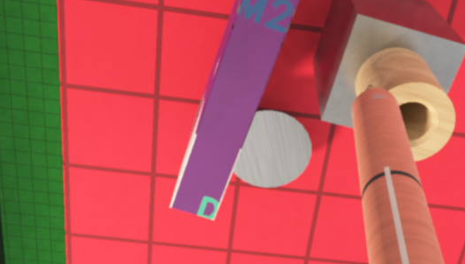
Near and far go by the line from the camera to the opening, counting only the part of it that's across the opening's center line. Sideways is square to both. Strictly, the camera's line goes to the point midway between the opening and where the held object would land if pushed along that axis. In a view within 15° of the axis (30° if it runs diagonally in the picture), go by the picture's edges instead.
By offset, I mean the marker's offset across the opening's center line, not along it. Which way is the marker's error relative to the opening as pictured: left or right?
Left

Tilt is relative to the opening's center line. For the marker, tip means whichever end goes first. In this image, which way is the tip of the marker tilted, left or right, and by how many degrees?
Right, 3 degrees

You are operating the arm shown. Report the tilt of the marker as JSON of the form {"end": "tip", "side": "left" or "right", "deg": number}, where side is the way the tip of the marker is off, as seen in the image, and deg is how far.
{"end": "tip", "side": "right", "deg": 3}

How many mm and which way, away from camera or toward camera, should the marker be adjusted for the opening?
19.7 mm away from the camera.

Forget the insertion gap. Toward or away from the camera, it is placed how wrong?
Too much toward the camera
